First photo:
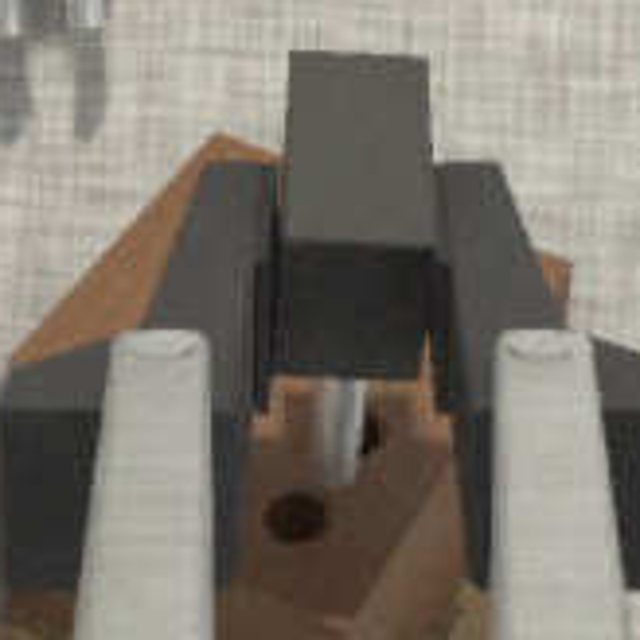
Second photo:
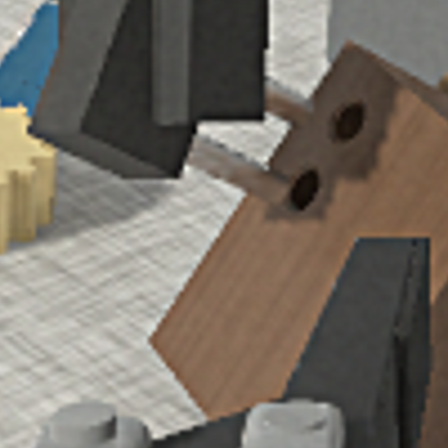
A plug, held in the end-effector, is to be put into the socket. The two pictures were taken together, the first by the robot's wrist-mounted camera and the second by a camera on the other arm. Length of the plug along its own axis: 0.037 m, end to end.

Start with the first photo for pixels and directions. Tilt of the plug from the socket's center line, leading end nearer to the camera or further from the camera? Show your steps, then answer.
If it were straight, the plug would be seen about 41° from end-on
It's seen about 40° from end-on
Its rear end leans 41 - 40 = 1° nearer to the camera, so its leading end points further from the camera
=> Further

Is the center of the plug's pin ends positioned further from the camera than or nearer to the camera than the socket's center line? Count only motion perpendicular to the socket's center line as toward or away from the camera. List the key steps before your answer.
The first photo: leading end at (333, 419), socket at (323, 470)
The second photo: leading end at (290, 151), socket at (324, 154)
Let g be the gap along the axis, d the offset away from the first photo's camera, and s the offset to the right in the first photo
s ≈ 0.9 mm
In the first photo it looks 4.8 mm out along the axis: 0.64 g + 0.77 d = 4.8
In the second photo it looks 4.6 mm out along the axis: 0.79 g - 0.18 d + 0.59 s = 4.6
Solving: g = 5.5 mm, d = 1.6 mm
=> Further

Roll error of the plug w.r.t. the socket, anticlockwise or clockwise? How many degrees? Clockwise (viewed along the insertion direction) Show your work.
Across its leading end, its midline runs from (310, 418) to (355, 420)
Matched to the socket, that would run from (313, 410) to (353, 429)
So it's rolled about 28° anticlockwise
=> Anticlockwise, 28 deg

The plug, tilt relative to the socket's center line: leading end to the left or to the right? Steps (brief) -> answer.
Leading end at (333, 419)
30 mm back along its center line: (353, 201)
If it were straight, that would be at (337, 194)
The difference has a component of 16.1 px to the right
At about 11.03 px/mm, that's 16.1 / 11.03 = 1.5 mm
Its rear end leans asin(1.5 / 30) = 3° that way, so its leading end points to the left
=> Left

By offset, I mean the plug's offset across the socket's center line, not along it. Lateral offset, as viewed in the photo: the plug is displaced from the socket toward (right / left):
Right

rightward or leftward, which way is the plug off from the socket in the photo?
rightward
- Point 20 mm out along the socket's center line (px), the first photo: (325, 329)
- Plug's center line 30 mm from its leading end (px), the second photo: (127, 67)
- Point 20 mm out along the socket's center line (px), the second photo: (224, 104)
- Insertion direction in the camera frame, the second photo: [0.62, 0.42, 0.66]
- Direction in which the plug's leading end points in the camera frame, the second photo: [0.65, 0.44, 0.62]
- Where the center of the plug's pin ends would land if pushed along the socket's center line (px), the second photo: (317, 164)
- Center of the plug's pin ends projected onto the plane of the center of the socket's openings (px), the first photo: (332, 457)
